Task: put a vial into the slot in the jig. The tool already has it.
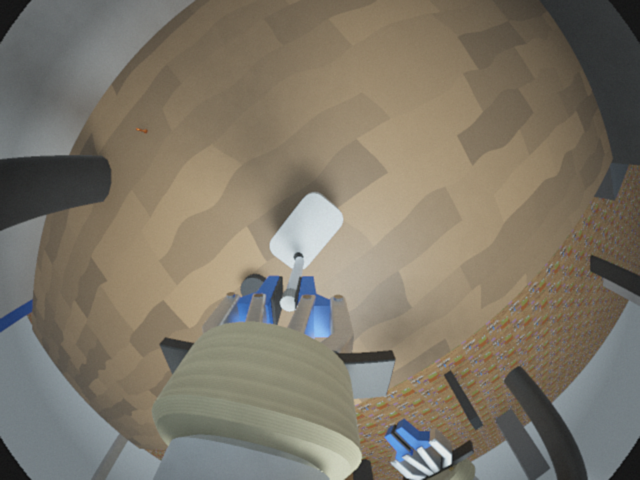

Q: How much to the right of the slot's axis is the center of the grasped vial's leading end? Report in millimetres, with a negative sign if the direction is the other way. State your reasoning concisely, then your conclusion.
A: Tip at (299, 261), slot at (298, 257)
Gap along the axis ≈ 9.0 mm
Pushed straight in, it lands at (300, 257)
Its miss has a component of 2.3 px to the right
Scale that way ≈ 1.07 px/mm
Offset = 2.3 / 1.07 = 2.1 mm
Final answer: +2.1
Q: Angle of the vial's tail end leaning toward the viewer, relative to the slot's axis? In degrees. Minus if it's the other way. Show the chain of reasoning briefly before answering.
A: Tip at (299, 261)
50 mm back along its center line: (293, 284)
If it were straight, that would be at (294, 284)
The difference has a component of 0.5 px away from the viewer
At about 1.29 px/mm, that's 0.5 / 1.29 = 0.4 mm
Its tail end leans asin(0.4 / 50) = 0° that way
Final answer: 0
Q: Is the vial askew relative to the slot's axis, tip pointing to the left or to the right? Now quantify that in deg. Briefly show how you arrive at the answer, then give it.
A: Tip at (299, 261)
50 mm back along its center line: (293, 284)
If it were straight, that would be at (294, 284)
The difference has a component of 0.2 px to the left
At about 1.44 px/mm, that's 0.2 / 1.44 = 0.1 mm
Its tail end leans asin(0.1 / 50) = 0° that way
Final answer: 0°
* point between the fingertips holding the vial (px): (291, 289)
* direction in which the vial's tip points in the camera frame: [0.00, -0.25, 0.97]
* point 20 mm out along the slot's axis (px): (296, 264)
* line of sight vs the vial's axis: 20°
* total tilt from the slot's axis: 0°
